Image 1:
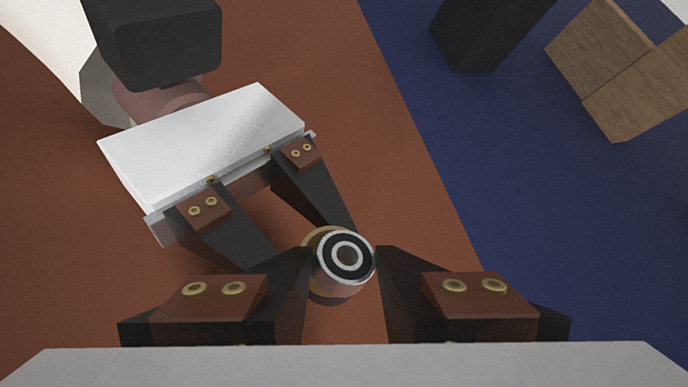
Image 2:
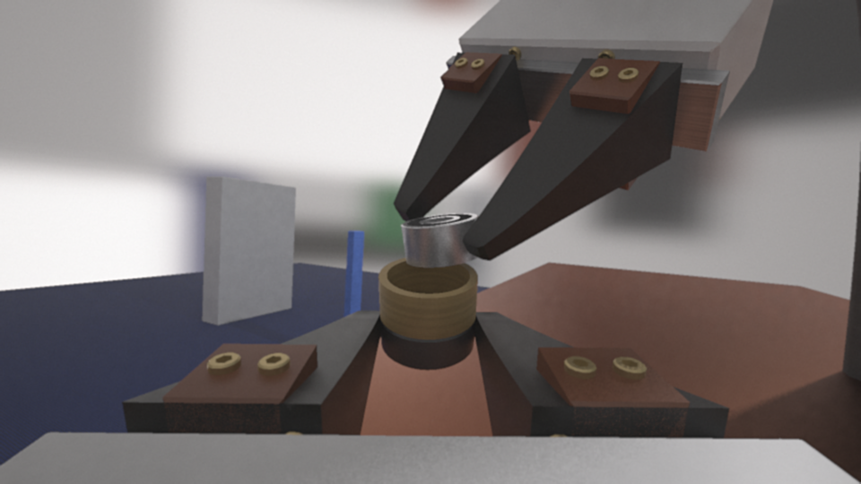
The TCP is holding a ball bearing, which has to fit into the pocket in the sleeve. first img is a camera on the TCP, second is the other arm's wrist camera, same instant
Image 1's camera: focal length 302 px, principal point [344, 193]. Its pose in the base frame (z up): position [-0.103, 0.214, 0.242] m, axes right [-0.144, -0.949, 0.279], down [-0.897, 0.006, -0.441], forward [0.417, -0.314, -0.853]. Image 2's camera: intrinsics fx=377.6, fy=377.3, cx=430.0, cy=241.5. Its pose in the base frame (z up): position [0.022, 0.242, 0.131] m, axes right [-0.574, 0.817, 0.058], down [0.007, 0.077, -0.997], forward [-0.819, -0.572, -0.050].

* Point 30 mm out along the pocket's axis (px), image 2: [429, 174]
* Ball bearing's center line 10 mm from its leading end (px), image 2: [440, 225]
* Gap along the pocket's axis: 3 mm
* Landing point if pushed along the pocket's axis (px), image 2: [443, 263]
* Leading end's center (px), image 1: [338, 269]
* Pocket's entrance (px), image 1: [332, 253]
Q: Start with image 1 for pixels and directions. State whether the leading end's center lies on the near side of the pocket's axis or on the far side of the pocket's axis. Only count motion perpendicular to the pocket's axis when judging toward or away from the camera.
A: Near side
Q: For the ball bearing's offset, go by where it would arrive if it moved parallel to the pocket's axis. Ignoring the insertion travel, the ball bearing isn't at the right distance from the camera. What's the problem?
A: It's too close to the camera.
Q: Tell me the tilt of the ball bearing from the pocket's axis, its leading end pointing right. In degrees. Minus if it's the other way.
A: -11
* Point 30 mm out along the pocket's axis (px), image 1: [338, 211]
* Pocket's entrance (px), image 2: [428, 274]
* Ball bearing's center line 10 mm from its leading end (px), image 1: [346, 257]
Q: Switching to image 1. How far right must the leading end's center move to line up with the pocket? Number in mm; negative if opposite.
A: -4
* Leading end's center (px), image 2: [443, 256]
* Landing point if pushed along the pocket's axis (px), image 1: [338, 272]
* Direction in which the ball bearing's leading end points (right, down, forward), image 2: [0.12, 0.97, 0.20]
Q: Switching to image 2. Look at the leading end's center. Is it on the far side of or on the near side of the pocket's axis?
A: Far side
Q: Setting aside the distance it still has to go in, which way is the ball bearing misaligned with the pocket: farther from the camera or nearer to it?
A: Farther
